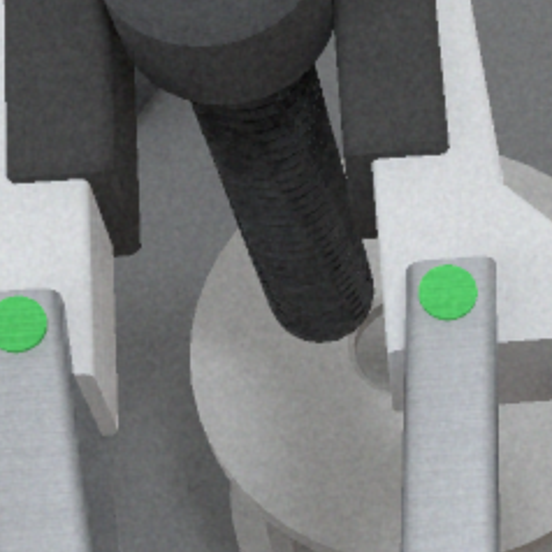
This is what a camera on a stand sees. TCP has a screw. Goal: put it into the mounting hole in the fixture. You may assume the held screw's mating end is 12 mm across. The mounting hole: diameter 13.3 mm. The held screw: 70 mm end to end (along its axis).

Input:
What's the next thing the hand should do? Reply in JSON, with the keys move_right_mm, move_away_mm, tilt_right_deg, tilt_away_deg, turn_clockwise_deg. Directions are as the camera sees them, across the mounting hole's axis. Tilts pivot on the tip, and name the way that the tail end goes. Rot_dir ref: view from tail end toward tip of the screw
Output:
{"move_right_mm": 9.4, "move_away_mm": 2.2, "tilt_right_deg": 4, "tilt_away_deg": 4, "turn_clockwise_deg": 0}
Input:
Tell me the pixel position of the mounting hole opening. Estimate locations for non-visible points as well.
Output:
(409, 342)
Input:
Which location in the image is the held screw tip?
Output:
(322, 296)
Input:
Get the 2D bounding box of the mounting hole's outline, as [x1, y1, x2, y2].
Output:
[354, 294, 464, 392]
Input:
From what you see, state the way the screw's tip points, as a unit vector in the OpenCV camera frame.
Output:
[0.02, 0.31, 0.95]
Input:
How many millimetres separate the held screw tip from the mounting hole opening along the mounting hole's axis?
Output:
17.8 mm
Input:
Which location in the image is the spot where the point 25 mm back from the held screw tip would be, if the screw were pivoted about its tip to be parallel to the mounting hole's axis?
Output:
(304, 177)
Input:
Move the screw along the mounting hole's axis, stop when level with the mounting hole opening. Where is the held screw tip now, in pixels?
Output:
(333, 367)
